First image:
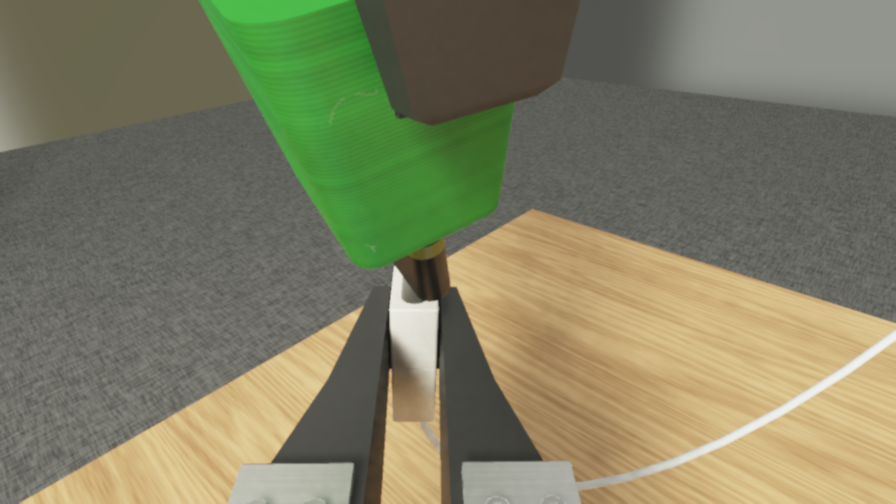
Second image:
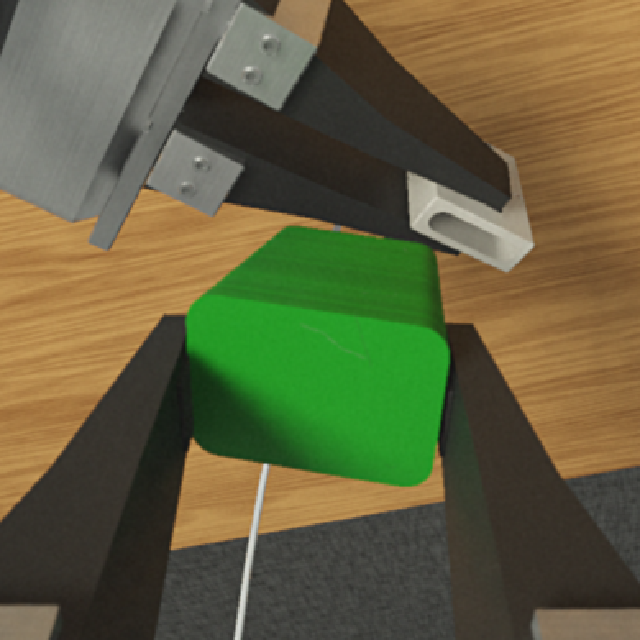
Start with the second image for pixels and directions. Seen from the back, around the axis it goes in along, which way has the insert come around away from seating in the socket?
Counterclockwise
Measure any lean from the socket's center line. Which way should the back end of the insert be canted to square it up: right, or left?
It should be canted right.
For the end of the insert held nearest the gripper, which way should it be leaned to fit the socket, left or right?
right
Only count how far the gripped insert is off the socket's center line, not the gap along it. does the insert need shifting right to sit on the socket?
yes
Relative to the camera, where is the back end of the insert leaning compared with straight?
Toward the camera
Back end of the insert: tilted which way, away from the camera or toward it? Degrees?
Toward the camera, 17°
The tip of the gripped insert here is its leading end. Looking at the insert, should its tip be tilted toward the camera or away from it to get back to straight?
toward
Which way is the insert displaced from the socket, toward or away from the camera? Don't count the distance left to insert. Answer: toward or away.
toward
